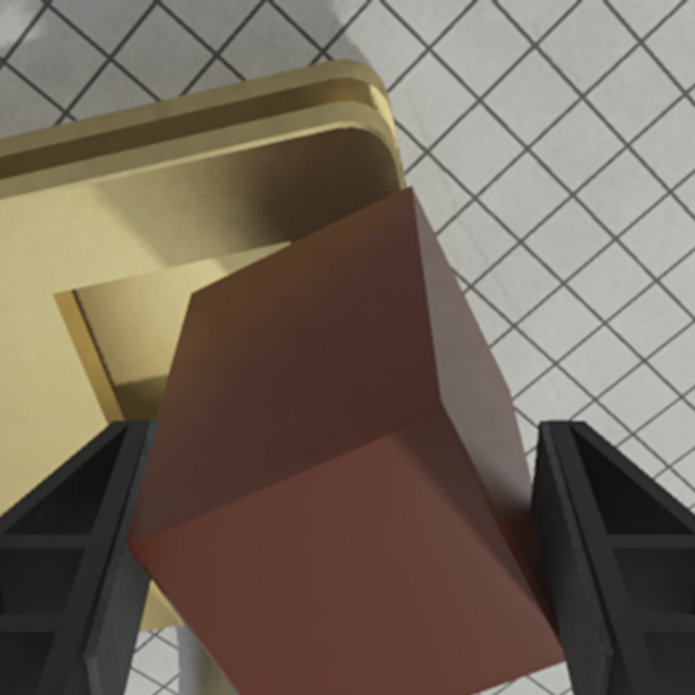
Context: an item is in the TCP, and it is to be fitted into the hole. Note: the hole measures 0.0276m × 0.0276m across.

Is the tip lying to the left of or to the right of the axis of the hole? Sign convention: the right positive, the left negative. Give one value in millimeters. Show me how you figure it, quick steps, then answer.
Tip at [354, 340], hole at [205, 371]
Gap along the axis ≈ 11.1 mm
Pushed straight in, it lands at [351, 290]
Its miss has a component of 141.9 px to the right
Scale that way ≈ 8.68 px/mm
Offset = 141.9 / 8.68 = 16.3 mm
So: 16.3
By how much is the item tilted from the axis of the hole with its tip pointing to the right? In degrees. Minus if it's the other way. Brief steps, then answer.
Tip at [354, 340]
30 mm back along its center line: [355, 494]
If it were straight, that would be at [365, 517]
The difference has a component of 11.7 px to the left
At about 11.75 px/mm, that's 11.7 / 11.75 = 1.0 mm
Its back end leans asin(1.0 / 30) = 2° that way, so its tip points to the right
So: 2
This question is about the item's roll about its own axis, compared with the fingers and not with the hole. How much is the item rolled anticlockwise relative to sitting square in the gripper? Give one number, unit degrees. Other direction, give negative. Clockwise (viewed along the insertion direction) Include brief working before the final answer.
Across its tip, its midline runs from [254, 385] to [458, 292]
Square in the fingers, that would run from [240, 340] to [468, 340]
So it's rolled about 27° anticlockwise
So: 27
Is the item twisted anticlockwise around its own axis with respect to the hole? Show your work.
Across its tip, its midline runs from [254, 385] to [458, 292]
Matched to the hole, that would run from [244, 362] to [466, 317]
So it's rolled about 14° anticlockwise
So: yes
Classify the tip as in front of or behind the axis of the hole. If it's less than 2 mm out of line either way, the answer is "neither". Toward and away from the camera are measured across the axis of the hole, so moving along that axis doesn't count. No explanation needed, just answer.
in front
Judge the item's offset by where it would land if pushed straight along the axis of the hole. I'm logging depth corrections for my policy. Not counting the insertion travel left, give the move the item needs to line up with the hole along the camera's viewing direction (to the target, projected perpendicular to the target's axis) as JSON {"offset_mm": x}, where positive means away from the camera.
{"offset_mm": 11.6}
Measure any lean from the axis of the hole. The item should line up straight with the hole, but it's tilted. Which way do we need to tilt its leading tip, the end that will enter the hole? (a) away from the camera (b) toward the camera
b
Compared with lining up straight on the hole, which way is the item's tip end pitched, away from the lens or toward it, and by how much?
Away from the lens, 4°
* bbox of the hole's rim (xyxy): [52, 241, 345, 484]
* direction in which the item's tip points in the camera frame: [0.00, -0.55, 0.83]
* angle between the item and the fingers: 0°
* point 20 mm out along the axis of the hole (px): [192, 472]
